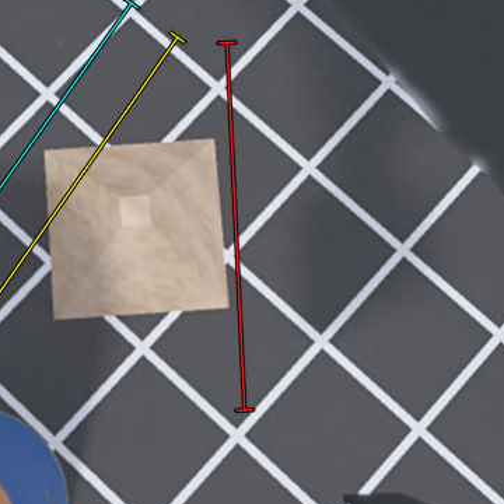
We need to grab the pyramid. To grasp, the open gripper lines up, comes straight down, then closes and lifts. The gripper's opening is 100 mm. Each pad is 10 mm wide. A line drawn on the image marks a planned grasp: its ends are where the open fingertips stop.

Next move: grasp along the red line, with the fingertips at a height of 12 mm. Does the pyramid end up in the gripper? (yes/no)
no
